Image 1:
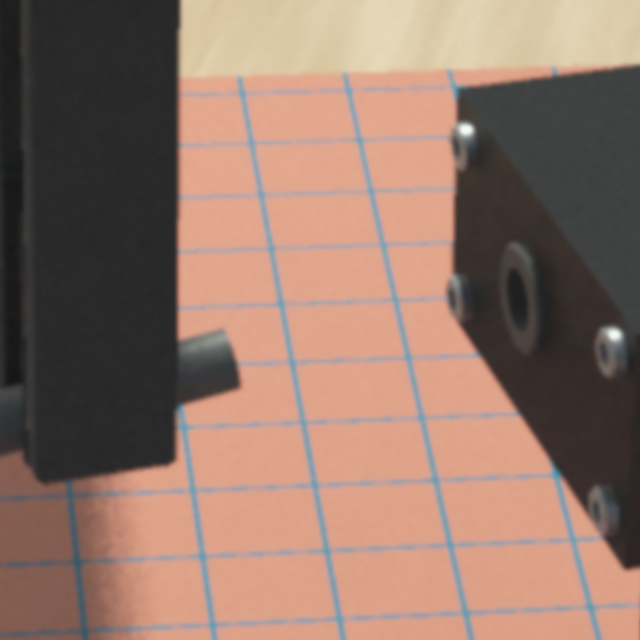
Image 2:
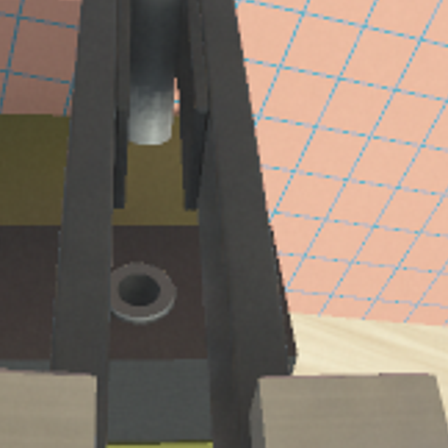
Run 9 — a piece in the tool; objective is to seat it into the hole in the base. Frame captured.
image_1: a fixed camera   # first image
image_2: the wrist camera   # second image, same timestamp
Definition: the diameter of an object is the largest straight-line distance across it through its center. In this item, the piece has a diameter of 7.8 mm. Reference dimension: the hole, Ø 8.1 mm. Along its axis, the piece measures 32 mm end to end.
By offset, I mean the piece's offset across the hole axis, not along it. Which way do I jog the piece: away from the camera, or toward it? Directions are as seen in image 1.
toward
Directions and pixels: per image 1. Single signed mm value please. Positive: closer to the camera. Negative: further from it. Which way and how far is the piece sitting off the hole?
-1.0
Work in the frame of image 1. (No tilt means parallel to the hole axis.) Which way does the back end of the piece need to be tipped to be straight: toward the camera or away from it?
The back end needs to be tipped toward the camera.
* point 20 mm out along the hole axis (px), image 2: (144, 215)
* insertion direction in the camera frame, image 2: [-0.05, 0.77, 0.63]
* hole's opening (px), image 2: (138, 289)
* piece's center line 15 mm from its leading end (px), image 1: (112, 391)
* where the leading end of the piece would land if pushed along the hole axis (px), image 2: (137, 280)
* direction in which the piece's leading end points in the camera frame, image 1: [0.94, -0.28, 0.22]
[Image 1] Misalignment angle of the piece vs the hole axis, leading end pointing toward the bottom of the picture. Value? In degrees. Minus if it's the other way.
-7
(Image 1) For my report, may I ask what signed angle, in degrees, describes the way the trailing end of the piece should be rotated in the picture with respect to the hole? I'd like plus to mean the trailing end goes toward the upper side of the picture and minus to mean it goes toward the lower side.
+7°
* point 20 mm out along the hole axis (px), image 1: (363, 322)
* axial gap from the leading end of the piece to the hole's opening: 36.9 mm
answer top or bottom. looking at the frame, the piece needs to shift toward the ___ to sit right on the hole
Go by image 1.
top
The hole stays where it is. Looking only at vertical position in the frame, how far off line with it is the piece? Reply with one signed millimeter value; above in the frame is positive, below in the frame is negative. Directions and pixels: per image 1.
-2.0 mm
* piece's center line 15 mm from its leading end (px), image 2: (153, 47)
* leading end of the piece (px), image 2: (147, 132)
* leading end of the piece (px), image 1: (231, 358)
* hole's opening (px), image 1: (517, 299)
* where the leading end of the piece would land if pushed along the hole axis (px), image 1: (517, 316)
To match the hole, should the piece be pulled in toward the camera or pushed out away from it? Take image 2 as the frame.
Pulled in
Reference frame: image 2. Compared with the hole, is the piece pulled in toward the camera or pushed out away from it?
Pushed out
